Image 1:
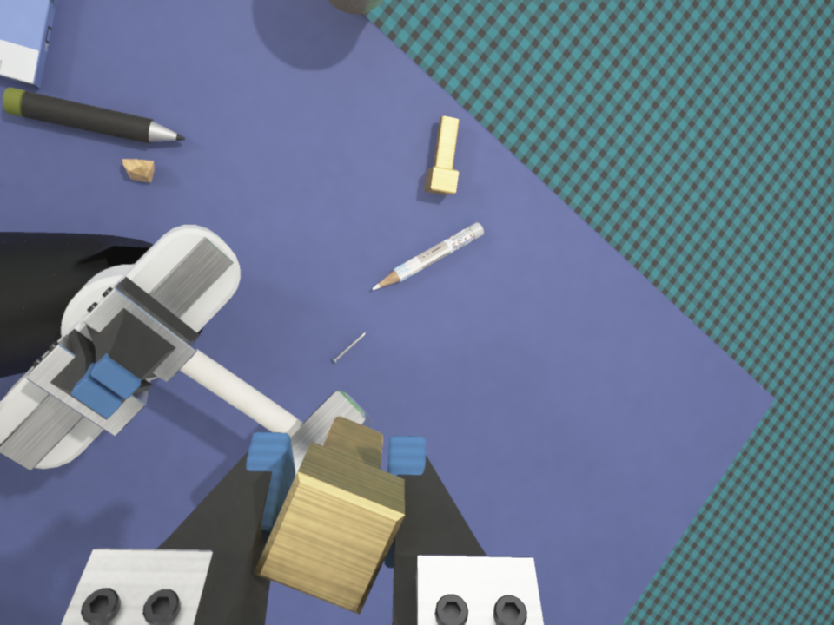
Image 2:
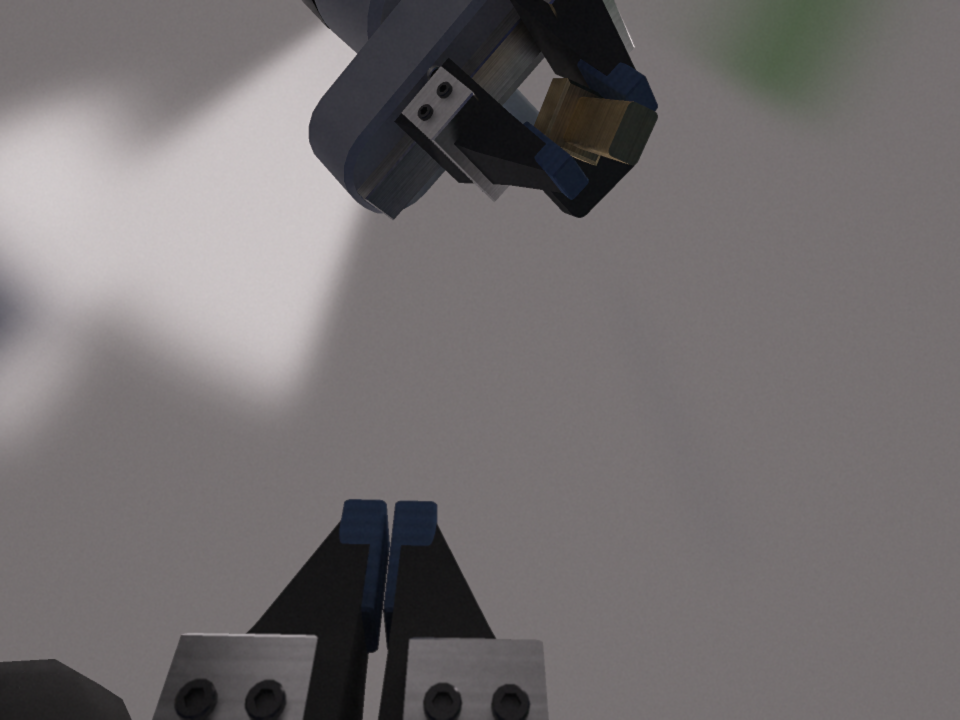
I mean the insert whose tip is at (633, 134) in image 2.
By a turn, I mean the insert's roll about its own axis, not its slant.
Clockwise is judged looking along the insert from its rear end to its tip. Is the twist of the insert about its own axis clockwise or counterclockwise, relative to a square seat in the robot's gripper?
Clockwise

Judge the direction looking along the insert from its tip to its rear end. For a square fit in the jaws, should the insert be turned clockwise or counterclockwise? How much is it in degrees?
21.5° clockwise

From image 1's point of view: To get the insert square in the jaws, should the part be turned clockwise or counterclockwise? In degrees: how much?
21.5° counterclockwise

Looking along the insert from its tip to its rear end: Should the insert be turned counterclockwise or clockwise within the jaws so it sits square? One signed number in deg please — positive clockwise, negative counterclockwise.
+21.5
